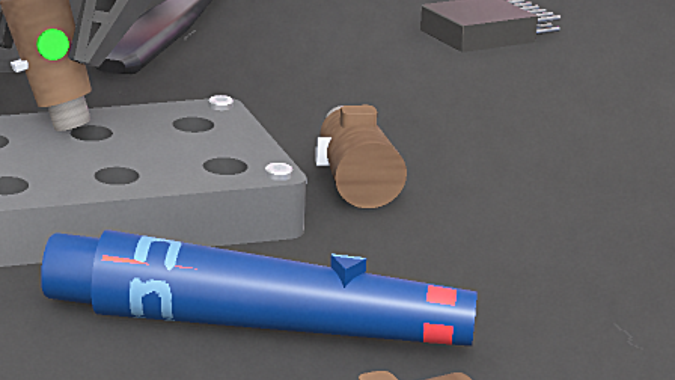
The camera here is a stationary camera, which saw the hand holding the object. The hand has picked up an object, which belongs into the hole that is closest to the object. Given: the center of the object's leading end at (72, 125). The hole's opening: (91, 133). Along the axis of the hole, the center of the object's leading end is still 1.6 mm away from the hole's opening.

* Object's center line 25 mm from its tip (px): (41, 22)
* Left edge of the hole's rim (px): (70, 133)
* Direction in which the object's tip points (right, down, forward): [0.30, 0.94, 0.14]
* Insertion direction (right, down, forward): [0.02, 0.94, 0.35]
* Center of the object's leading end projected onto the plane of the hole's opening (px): (73, 131)
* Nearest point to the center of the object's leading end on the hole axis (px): (91, 126)
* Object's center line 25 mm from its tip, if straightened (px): (72, 22)

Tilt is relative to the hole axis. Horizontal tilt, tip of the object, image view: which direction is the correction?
Left

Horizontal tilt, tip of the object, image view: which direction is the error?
Right

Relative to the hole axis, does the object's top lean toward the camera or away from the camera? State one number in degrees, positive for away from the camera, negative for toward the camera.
11

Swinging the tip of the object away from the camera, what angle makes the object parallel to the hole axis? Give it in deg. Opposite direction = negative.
11

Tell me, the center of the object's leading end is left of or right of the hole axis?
Left

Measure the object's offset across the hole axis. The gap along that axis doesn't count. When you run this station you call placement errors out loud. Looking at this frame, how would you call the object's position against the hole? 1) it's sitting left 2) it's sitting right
1
